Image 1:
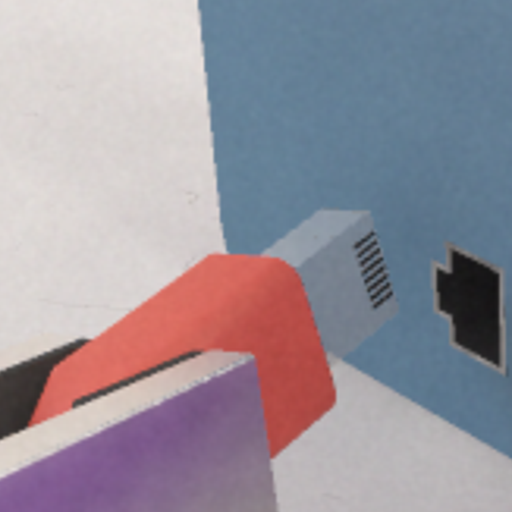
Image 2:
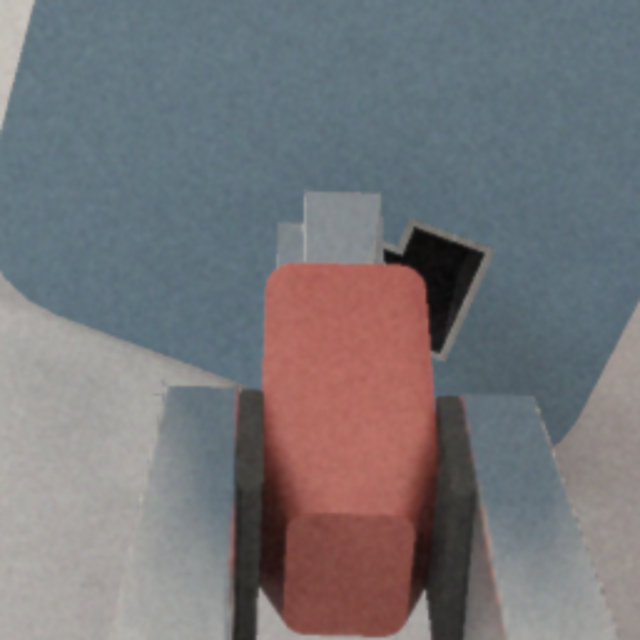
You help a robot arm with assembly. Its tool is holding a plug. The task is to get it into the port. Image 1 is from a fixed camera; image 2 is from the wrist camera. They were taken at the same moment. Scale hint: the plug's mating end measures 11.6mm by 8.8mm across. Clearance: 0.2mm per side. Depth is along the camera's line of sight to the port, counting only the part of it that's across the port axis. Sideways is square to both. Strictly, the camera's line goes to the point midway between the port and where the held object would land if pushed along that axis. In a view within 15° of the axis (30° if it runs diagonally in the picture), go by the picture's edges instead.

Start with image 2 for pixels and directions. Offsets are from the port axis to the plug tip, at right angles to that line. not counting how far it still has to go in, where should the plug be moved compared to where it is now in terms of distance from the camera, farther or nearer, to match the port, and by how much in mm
farther, 6 mm
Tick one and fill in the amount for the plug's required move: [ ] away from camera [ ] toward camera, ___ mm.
Away from camera, 6 mm
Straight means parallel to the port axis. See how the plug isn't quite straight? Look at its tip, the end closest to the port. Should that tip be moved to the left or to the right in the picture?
Right
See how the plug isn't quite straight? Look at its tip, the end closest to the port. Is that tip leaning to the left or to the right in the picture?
Left
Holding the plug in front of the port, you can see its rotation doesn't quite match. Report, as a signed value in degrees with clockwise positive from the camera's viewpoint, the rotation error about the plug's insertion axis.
-16 degrees
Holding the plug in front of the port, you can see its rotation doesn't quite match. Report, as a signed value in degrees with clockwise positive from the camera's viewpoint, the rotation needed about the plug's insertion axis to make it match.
+16 degrees
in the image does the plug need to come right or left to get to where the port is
right
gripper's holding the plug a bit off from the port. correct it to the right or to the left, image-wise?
to the right
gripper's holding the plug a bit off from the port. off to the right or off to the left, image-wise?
to the left
